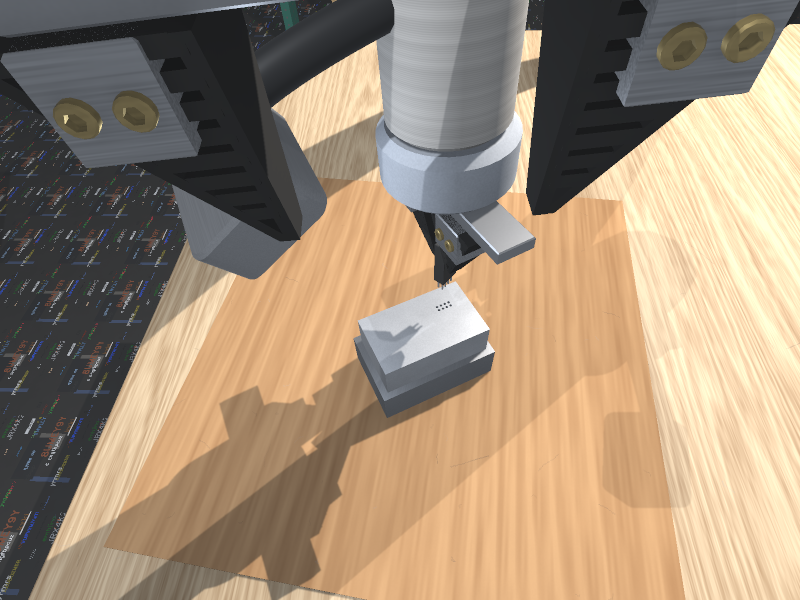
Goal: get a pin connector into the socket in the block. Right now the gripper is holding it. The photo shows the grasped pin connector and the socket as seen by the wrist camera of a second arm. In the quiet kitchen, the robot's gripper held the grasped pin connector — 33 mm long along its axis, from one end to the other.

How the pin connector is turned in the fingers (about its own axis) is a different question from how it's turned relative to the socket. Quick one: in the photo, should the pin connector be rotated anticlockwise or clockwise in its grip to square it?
It should be rotated clockwise in its grip.
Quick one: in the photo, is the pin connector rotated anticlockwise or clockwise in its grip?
It's rotated anticlockwise in its grip.
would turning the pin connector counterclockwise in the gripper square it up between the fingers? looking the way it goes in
no
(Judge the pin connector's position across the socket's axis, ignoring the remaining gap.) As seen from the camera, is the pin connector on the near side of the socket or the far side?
near
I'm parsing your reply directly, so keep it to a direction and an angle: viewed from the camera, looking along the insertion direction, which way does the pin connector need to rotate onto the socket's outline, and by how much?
clockwise 24°
